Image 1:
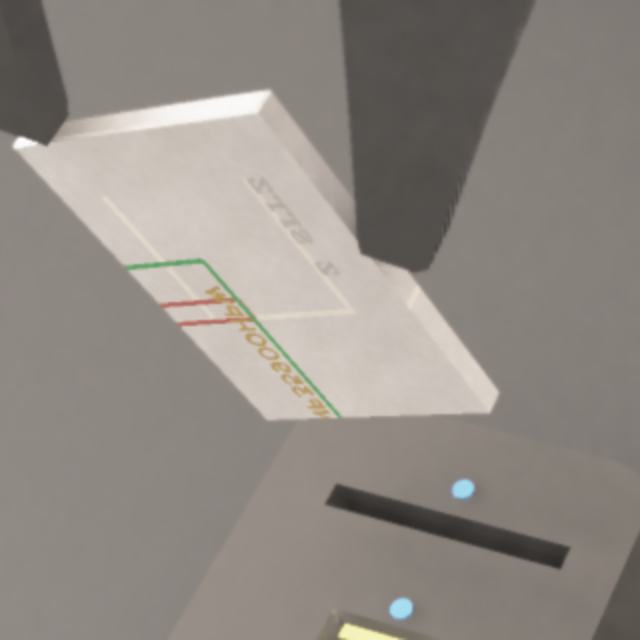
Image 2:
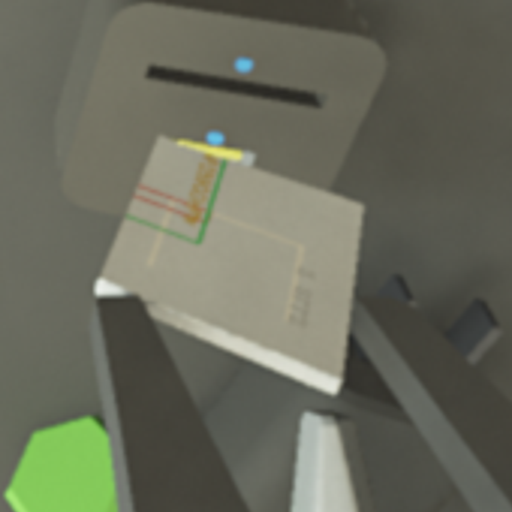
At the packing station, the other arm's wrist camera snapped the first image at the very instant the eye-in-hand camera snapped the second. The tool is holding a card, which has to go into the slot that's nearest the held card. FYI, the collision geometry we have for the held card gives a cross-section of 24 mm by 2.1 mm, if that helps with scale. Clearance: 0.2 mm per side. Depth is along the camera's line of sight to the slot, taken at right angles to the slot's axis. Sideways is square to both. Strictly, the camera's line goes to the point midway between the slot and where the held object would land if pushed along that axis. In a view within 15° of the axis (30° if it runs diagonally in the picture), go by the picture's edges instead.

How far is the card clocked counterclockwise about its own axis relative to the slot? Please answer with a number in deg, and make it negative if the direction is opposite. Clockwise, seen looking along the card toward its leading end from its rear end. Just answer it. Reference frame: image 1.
3
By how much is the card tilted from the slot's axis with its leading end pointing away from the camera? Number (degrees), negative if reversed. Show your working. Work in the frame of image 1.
If it were straight, the card would be seen about 40° from end-on
It's seen about 55° from end-on
Its rear end leans 55 - 40 = 15° away from the camera, so its leading end points towards the camera
Answer: -15
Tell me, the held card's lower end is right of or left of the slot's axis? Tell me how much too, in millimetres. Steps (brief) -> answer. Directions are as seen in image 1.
Leading end at (380, 408), slot at (446, 525)
Gap along the axis ≈ 19.1 mm
Pushed straight in, it lands at (429, 529)
Its miss has a component of 17.4 px left
Scale that way ≈ 10.8 px/mm
Offset = 17.4 / 10.8 = 1.6 mm
Answer: left, 1.6 mm
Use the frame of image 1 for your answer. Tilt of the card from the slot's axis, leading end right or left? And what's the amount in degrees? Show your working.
Leading end at (380, 408)
30 mm back along its center line: (153, 139)
If it were straight, that would be at (277, 149)
The difference has a component of 114.7 px left
At about 14.59 px/mm, that's 114.7 / 14.59 = 7.9 mm
Its rear end leans asin(7.9 / 30) = 15° that way, so its leading end points right
Answer: right, 15°
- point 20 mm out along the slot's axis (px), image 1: (397, 397)
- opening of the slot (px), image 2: (234, 86)
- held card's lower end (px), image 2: (254, 174)
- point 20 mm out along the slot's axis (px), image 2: (269, 175)
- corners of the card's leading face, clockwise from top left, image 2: (159, 135), (363, 204), (358, 216), (156, 147)
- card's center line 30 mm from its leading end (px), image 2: (214, 323)
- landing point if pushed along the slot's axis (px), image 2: (223, 89)
